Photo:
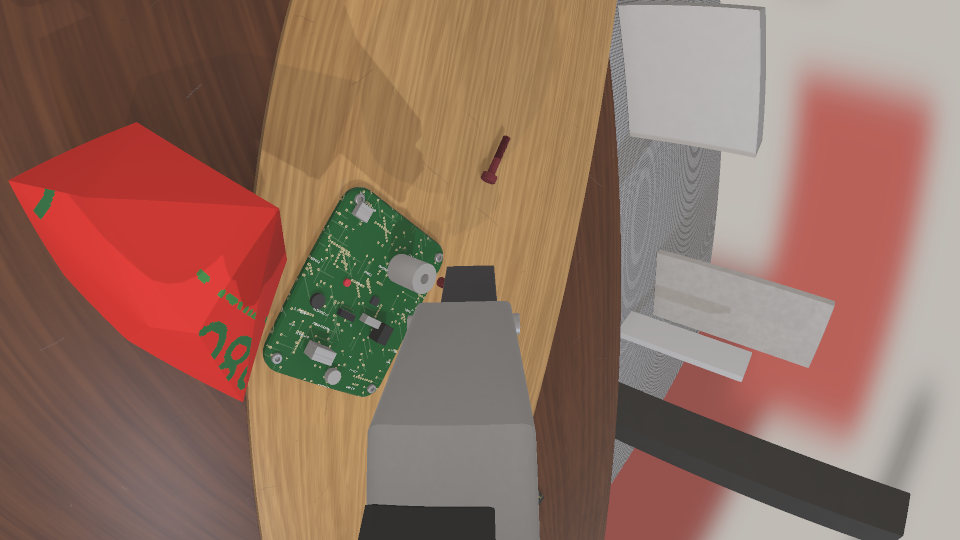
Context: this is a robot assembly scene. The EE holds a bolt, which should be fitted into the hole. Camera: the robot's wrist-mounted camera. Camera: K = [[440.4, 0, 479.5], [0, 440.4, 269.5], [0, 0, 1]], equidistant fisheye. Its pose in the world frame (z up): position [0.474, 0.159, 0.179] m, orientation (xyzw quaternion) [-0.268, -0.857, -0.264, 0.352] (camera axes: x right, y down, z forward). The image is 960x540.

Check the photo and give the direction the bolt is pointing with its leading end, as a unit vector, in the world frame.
[-0.03, 0.03, -1.00]

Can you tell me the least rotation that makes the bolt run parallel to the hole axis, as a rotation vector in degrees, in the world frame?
[-1, -2, 0]

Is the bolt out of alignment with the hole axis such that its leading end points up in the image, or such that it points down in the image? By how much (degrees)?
Unclear from this view: somewhere between 7° up and 26° down. I'd look again from closer, or from another side.

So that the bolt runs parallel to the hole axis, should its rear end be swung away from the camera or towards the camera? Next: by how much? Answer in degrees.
Hard to tell from this view: somewhere between 24° towards and 8° away. A closer look or another angle would help.

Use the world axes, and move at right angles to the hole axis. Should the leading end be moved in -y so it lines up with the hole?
No

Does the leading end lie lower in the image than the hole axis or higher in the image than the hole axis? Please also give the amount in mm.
Higher, 1.3 mm

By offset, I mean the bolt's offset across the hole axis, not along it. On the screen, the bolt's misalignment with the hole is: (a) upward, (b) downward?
(a) upward

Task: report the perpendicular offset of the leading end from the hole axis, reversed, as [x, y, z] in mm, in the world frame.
[0.7, 1.3, 0.0]
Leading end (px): (440, 281)
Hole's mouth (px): (424, 278)
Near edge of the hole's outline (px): (421, 277)
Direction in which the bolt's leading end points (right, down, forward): [-0.72, -0.27, 0.64]
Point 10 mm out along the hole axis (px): (442, 286)
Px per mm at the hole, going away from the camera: 1.8
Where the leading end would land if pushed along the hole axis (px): (424, 275)
